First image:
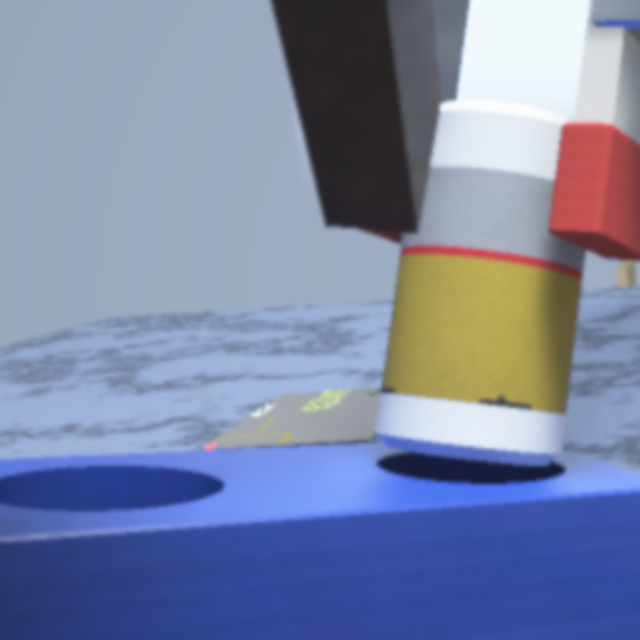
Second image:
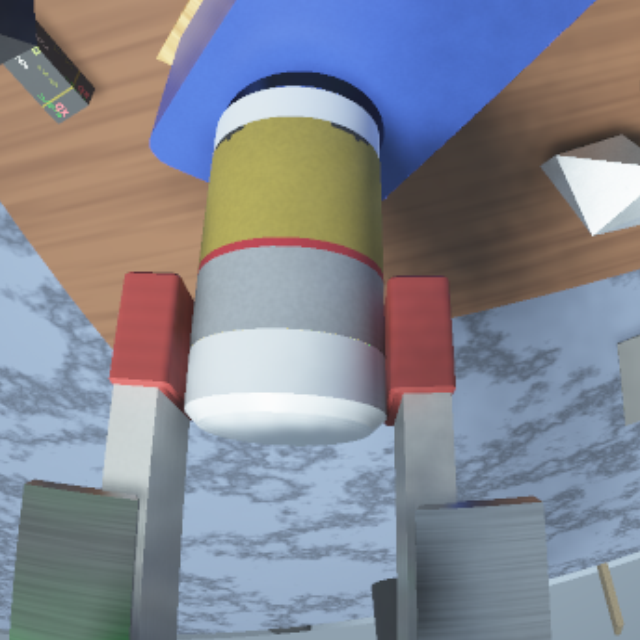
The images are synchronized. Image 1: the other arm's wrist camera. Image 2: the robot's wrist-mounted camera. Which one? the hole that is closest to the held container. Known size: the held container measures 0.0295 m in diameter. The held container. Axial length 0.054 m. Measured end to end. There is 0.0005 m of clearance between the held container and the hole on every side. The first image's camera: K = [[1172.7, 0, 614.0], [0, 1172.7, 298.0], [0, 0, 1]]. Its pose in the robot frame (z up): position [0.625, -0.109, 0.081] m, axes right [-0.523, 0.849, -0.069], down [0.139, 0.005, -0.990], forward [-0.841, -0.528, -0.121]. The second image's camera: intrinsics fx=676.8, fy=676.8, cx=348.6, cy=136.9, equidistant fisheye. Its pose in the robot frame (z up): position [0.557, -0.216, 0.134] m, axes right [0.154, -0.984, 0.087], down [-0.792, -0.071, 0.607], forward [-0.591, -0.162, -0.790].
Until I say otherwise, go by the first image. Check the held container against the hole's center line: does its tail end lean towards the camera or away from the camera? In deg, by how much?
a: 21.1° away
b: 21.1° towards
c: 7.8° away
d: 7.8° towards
c
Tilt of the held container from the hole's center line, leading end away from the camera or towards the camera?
towards
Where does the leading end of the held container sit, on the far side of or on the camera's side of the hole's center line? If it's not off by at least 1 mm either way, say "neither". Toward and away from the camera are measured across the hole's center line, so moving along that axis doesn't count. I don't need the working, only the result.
camera's side
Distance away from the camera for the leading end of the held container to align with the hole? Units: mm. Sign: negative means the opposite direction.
+2.9
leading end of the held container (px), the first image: (467,455)
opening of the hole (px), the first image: (472,465)
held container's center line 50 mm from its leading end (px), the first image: (507,148)
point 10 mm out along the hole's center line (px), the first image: (475,403)
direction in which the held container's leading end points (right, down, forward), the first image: [-0.12, 0.99, -0.11]
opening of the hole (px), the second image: (303,134)
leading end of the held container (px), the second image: (298,130)
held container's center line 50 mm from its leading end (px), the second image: (285,403)
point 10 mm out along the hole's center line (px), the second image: (300,173)
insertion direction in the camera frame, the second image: [0.00, -0.71, 0.71]
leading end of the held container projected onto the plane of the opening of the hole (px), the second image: (298,122)
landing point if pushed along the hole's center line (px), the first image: (466,468)
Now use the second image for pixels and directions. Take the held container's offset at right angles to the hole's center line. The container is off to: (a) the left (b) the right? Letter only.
a
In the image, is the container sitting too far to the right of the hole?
No
